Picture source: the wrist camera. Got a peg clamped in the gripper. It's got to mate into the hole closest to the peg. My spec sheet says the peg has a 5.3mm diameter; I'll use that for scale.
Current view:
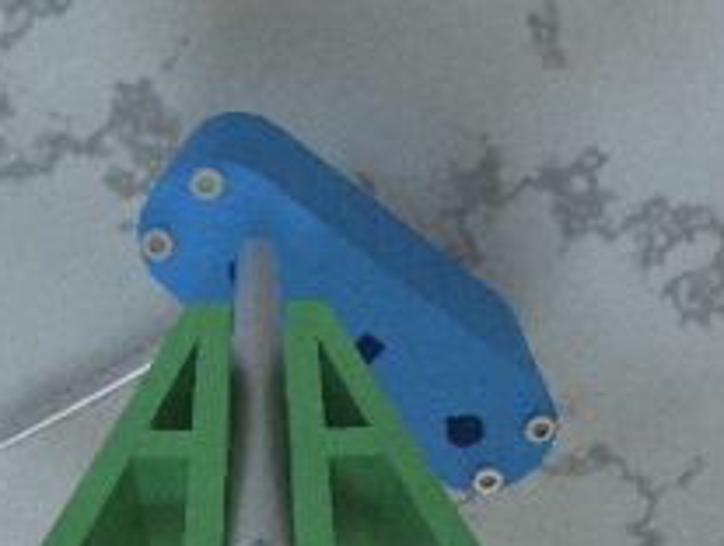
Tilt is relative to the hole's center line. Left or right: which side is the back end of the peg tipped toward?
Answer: Right
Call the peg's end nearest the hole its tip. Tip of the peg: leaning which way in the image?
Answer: Left
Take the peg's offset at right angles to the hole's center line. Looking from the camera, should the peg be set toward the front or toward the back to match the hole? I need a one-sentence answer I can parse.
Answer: It should be set toward the back.
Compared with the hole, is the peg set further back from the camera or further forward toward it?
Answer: Further forward
